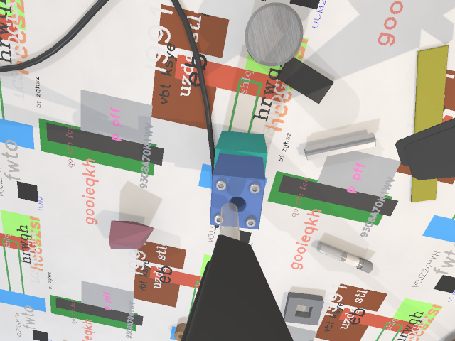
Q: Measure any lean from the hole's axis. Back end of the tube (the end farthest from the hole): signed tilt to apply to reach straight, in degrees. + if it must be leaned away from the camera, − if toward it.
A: 5°

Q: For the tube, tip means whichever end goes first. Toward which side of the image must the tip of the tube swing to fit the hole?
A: Right

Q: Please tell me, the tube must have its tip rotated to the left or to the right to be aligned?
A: To the right.

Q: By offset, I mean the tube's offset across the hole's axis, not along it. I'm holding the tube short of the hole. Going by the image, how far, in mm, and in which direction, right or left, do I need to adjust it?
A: 4 mm, right

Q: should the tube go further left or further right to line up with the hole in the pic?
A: further right
